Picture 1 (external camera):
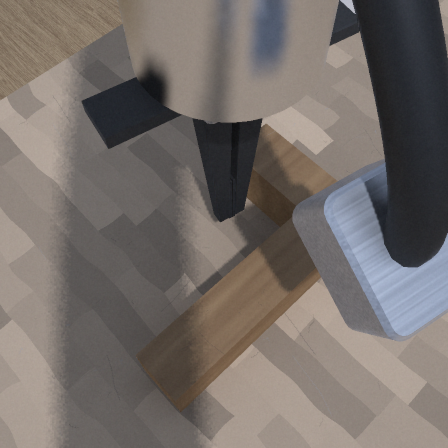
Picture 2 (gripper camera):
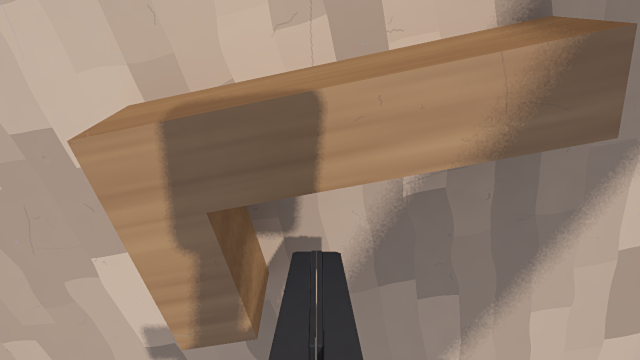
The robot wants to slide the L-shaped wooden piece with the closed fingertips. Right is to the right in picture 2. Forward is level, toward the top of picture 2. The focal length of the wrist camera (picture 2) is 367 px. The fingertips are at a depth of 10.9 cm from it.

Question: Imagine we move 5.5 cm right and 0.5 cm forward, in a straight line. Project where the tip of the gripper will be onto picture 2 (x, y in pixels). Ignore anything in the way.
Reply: [504, 243]

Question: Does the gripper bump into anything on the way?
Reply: No.
